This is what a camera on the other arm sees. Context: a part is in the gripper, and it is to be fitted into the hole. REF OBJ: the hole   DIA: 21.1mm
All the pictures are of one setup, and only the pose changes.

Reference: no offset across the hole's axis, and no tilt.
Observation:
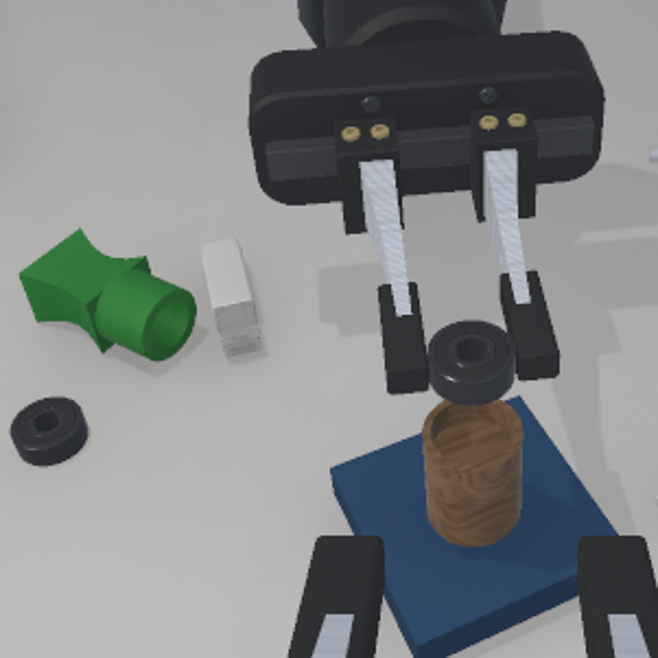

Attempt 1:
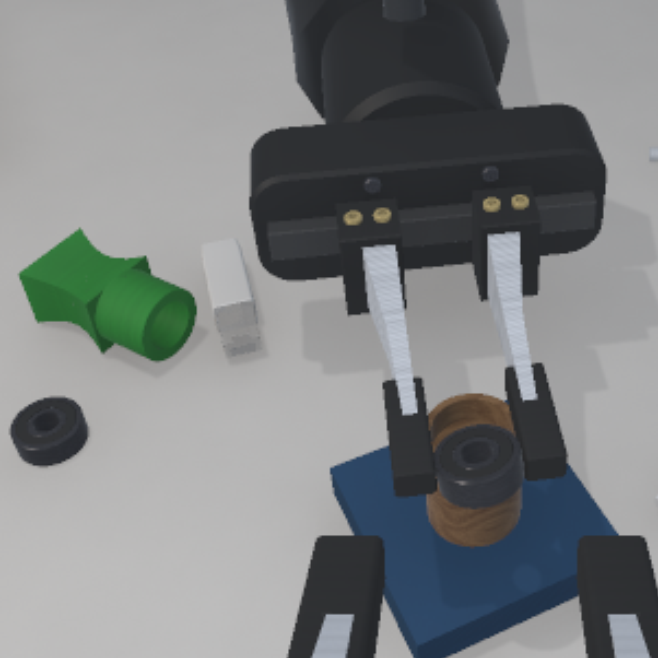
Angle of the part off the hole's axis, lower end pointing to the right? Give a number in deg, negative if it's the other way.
8
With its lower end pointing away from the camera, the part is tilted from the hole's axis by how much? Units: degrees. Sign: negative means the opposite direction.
-10
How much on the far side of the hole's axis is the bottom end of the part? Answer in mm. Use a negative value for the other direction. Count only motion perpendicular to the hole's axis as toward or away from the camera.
-16
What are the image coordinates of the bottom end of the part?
[481, 477]

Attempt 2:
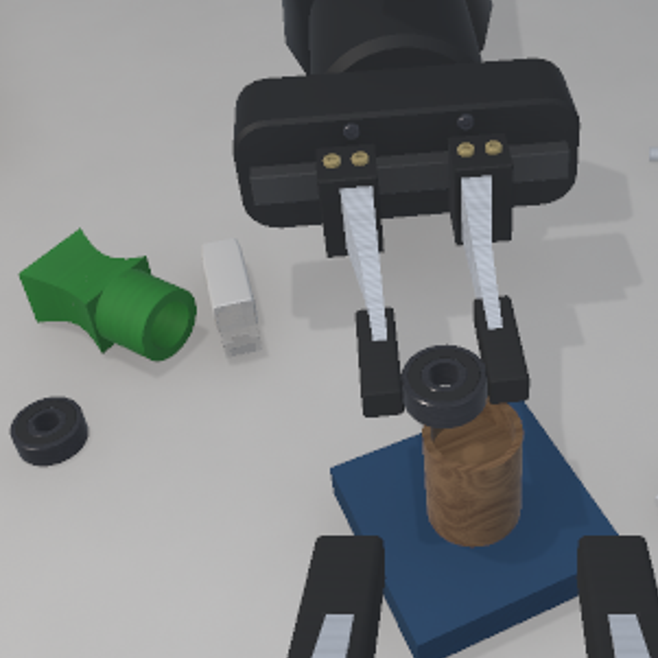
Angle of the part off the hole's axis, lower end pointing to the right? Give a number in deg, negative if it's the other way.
0
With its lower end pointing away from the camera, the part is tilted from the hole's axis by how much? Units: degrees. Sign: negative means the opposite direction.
0
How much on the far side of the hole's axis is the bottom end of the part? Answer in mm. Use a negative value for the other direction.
3
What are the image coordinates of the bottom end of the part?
[445, 396]

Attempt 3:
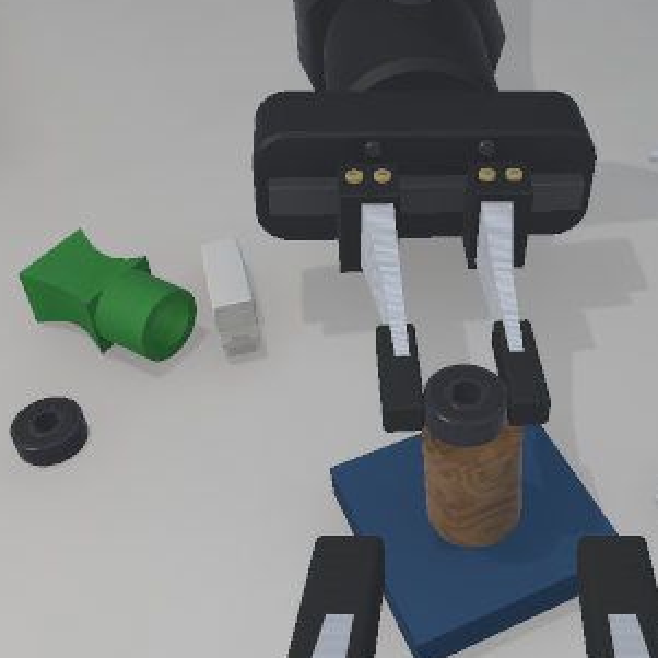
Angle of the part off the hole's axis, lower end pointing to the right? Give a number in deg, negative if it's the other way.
-5
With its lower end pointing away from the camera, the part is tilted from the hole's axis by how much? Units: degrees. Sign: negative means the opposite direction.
-2
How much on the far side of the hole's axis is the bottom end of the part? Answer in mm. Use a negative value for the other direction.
0
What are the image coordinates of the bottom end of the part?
[464, 415]

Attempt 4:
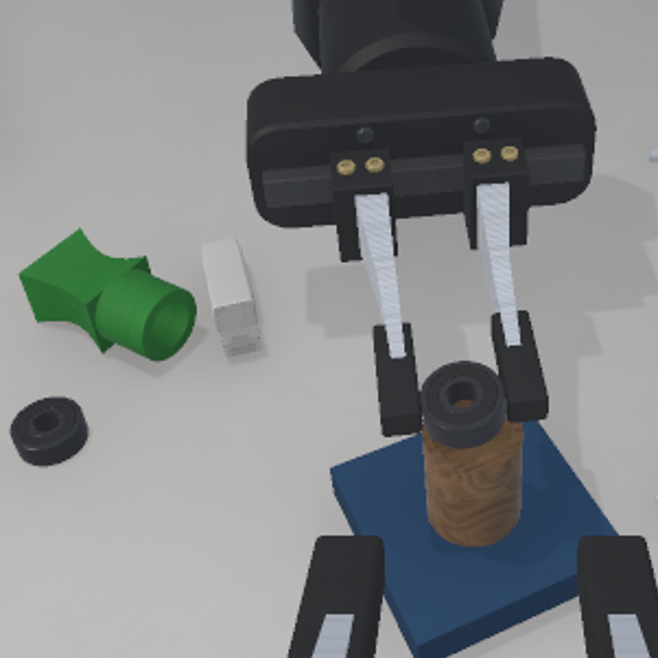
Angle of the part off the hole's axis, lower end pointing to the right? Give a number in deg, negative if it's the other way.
4
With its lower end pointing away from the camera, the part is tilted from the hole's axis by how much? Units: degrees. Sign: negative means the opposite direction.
6
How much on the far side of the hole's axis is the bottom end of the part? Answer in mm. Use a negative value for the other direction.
0
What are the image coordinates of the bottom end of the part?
[464, 413]

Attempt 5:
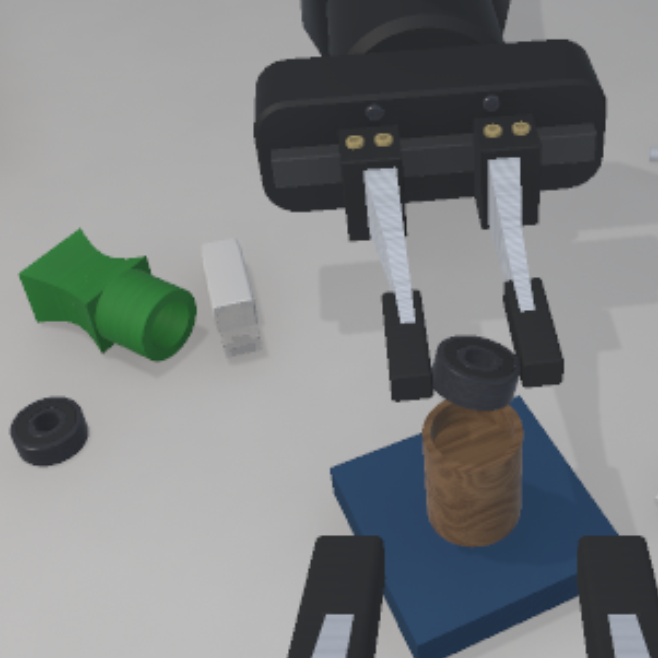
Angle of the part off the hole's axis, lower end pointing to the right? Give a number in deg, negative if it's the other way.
-14
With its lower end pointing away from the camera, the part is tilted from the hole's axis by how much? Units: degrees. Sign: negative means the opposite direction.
-15
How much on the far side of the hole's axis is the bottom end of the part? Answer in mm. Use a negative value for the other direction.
0
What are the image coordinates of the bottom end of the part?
[472, 385]

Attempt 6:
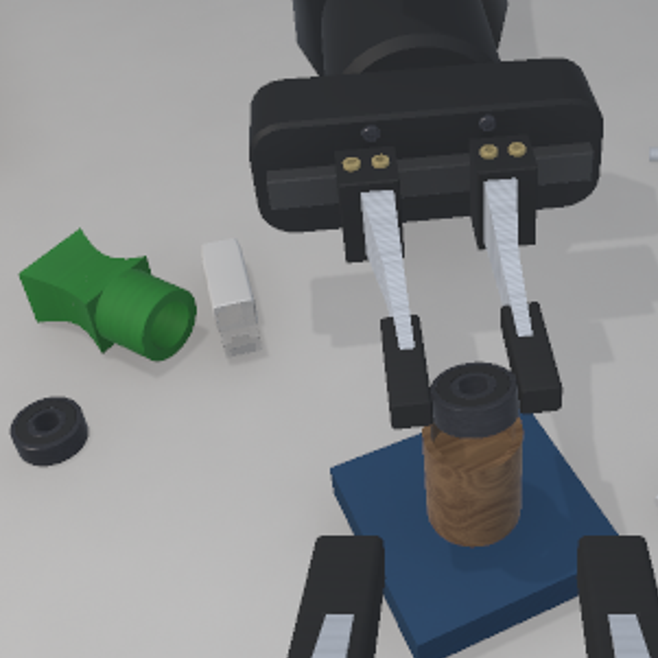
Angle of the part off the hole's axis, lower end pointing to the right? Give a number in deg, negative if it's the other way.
4
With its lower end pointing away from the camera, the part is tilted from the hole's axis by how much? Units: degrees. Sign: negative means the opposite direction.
-14
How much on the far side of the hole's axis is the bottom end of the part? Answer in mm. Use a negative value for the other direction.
-5
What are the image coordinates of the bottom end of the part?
[476, 412]

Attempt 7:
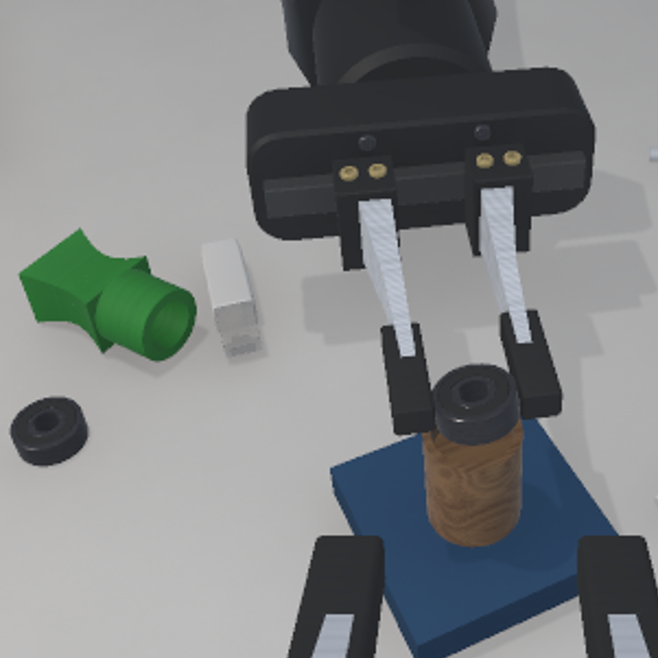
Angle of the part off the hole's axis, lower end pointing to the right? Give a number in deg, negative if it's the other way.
8
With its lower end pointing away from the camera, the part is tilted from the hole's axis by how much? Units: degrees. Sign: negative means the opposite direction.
-6
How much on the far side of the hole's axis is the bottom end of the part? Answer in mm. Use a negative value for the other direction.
-3
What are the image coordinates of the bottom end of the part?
[478, 415]
